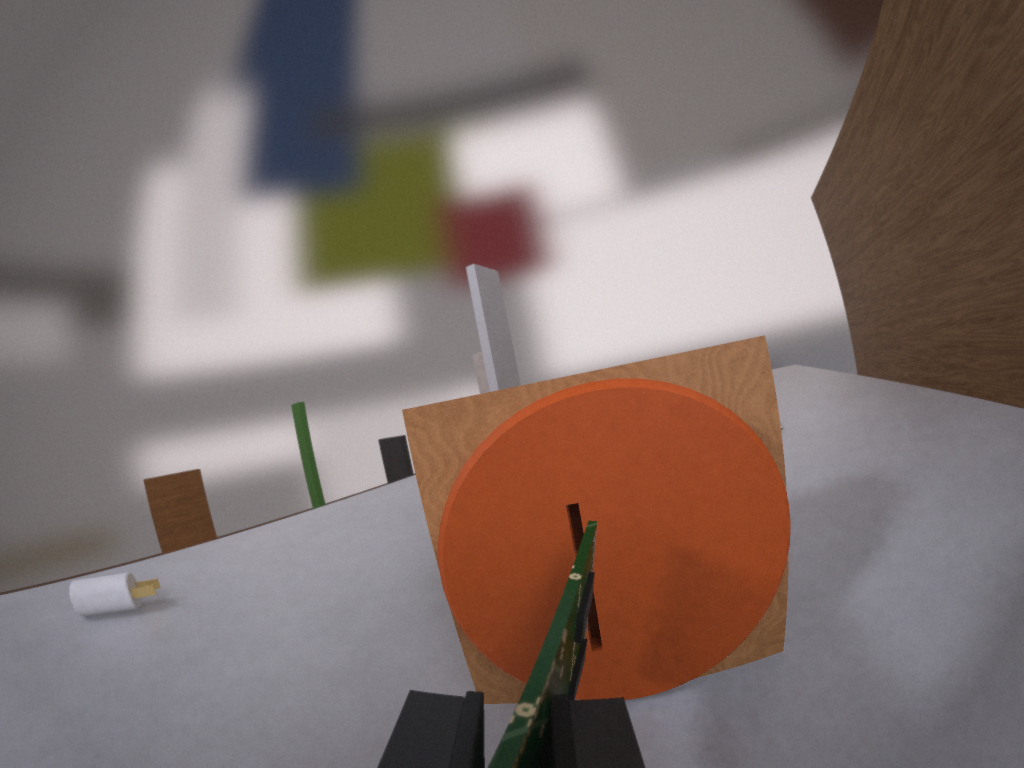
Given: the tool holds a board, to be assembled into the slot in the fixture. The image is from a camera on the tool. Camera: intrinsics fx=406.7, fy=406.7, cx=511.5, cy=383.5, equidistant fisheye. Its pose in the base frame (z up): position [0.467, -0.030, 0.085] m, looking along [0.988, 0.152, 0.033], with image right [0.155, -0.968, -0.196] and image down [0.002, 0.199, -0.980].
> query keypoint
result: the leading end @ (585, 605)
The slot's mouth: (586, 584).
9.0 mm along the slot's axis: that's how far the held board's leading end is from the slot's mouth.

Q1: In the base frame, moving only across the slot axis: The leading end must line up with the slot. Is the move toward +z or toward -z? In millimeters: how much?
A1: 0.0 mm
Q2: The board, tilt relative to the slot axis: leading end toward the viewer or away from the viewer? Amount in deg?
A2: toward, 1°
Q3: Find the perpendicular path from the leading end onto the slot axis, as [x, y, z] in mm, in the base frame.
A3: [0.0, -0.2, 0.0]
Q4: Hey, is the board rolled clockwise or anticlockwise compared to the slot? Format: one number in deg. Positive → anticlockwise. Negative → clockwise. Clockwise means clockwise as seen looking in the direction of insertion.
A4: -13
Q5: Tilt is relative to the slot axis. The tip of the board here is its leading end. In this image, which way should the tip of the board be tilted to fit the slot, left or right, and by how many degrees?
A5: Left, 8 degrees
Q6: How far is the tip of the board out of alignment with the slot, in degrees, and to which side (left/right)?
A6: 8 degrees, right
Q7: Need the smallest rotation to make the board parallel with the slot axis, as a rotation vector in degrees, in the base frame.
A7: [0, 0, 8]
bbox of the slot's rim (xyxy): [565, 502, 602, 651]
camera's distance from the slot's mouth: 9.2 cm
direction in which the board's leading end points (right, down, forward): [0.29, -0.03, 0.96]
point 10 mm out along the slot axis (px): (586, 607)
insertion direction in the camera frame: [0.16, 0.00, 0.99]
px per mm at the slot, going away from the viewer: 3.9
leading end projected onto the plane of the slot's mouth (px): (585, 584)
